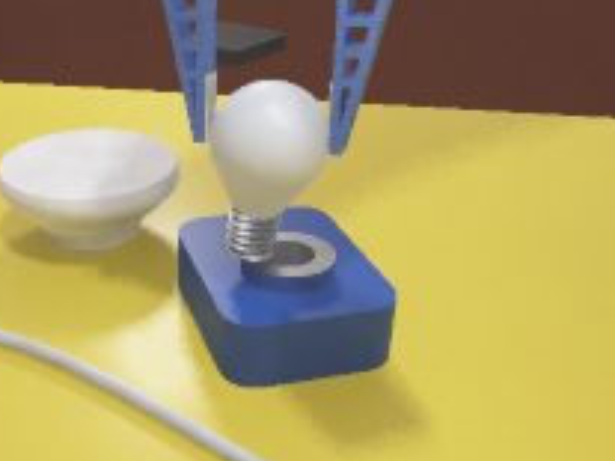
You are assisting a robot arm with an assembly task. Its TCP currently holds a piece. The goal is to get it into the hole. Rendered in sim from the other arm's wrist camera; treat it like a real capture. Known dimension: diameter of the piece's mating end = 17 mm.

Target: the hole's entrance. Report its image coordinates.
(288, 253)
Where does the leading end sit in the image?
(248, 249)
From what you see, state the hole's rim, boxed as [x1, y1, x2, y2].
[261, 240, 315, 266]
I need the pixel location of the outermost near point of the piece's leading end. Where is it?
(247, 260)
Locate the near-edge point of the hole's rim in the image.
(288, 266)
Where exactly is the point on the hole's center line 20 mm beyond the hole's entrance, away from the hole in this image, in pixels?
(291, 198)
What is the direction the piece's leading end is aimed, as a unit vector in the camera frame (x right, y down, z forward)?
[-0.10, 0.84, 0.54]
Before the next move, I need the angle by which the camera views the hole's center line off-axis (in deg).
61
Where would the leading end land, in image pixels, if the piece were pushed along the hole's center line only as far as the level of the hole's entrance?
(248, 253)
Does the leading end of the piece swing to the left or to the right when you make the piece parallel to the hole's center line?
right
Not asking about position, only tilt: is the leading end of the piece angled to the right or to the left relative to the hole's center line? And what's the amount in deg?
8° left
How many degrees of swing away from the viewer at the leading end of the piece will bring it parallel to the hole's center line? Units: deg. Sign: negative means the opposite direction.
-1
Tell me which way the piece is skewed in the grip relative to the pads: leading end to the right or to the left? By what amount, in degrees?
10° left
